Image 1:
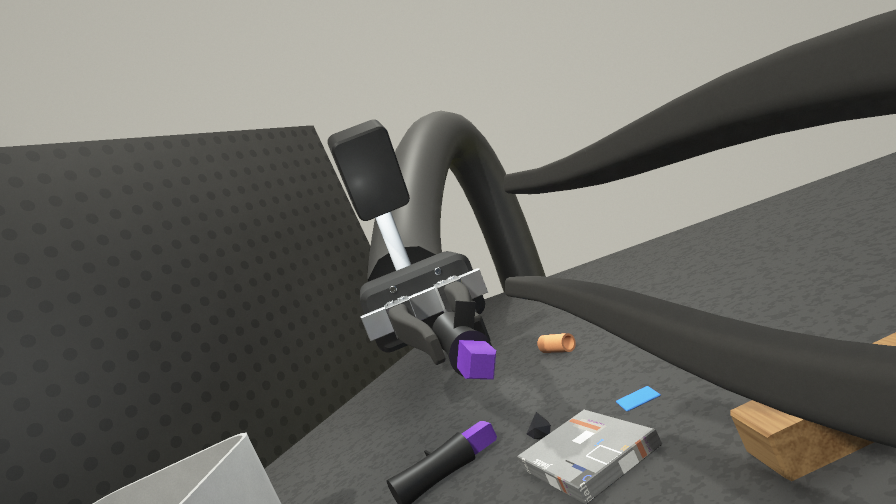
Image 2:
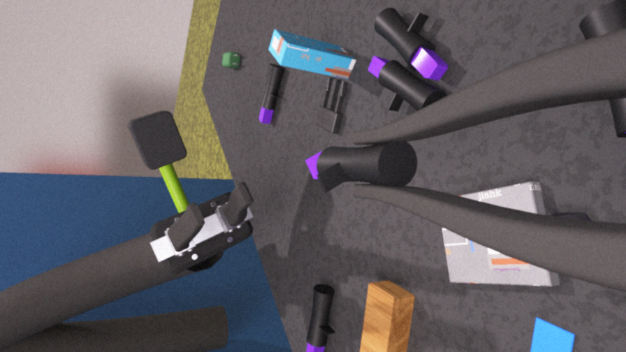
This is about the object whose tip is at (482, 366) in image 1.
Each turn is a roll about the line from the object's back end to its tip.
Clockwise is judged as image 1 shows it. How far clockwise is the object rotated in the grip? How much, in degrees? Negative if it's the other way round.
26
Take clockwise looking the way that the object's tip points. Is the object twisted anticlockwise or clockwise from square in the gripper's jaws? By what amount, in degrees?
Anticlockwise, 26°
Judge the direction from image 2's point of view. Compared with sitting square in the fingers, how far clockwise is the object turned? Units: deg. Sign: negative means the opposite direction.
-26
